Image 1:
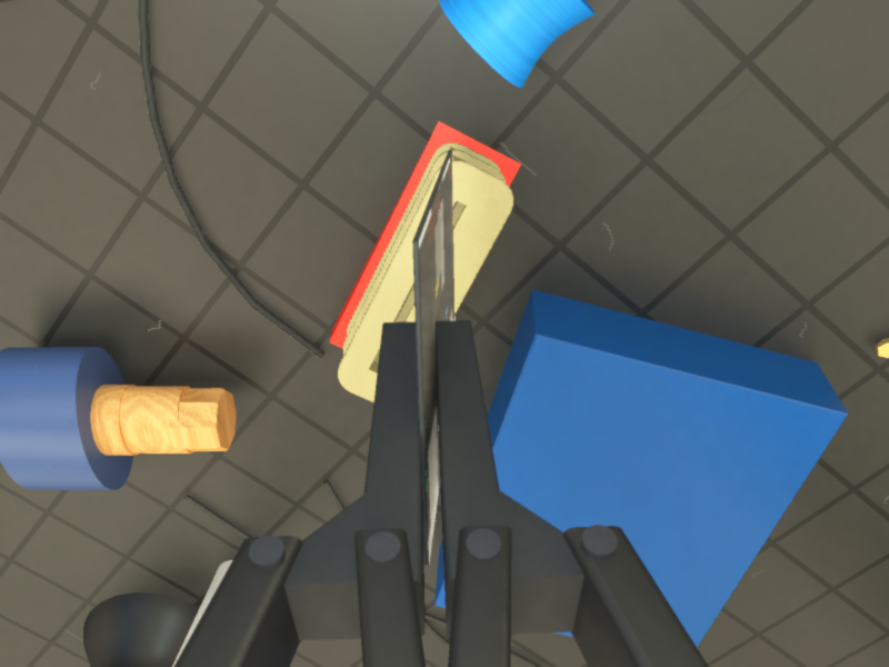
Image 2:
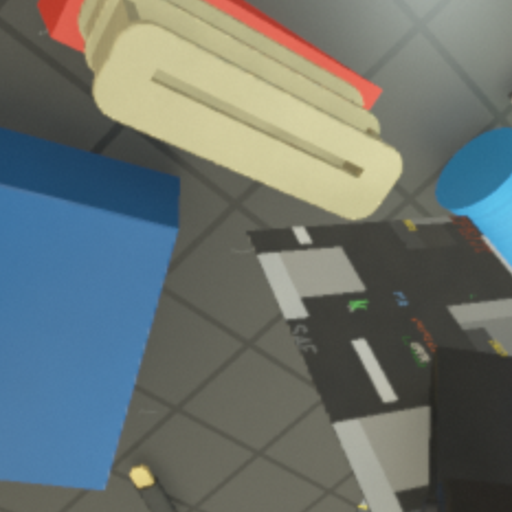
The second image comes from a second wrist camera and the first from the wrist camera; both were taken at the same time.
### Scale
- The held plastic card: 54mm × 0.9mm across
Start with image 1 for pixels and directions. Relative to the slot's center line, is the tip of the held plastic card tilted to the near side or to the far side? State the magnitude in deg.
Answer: 0°
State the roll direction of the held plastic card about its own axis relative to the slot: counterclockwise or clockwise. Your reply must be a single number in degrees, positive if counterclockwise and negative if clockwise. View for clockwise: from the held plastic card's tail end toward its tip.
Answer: 28
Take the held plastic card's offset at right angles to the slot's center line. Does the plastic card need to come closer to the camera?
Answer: No.
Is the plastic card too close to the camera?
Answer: Yes.
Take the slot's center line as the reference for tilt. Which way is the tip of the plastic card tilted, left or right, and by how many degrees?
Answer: Right, 5 degrees
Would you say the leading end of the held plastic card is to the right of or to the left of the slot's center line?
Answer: Right
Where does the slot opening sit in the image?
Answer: (415, 290)
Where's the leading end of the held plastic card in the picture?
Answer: (452, 260)
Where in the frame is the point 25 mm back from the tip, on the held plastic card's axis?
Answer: (446, 291)
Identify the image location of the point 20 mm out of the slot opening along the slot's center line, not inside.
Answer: (415, 314)
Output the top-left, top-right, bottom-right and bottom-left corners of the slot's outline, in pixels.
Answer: (456, 200), (466, 205), (378, 373), (368, 369)
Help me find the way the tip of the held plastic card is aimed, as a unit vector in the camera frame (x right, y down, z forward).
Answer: [0.08, -0.36, 0.93]
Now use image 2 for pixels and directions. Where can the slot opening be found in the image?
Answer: (268, 129)
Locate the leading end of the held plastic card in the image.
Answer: (363, 223)
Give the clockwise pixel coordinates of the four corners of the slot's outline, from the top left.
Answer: (156, 68), (364, 169), (358, 178), (150, 80)
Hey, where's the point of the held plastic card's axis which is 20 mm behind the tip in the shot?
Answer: (392, 269)
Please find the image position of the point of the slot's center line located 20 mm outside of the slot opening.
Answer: (289, 174)
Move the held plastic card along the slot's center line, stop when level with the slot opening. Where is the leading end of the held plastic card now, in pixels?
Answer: (330, 162)
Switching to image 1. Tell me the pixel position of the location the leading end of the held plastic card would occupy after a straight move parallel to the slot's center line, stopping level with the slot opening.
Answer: (448, 234)
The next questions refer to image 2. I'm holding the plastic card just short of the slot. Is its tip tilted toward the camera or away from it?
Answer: Away from the camera.
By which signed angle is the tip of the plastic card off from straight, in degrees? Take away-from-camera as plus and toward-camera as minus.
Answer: +5°
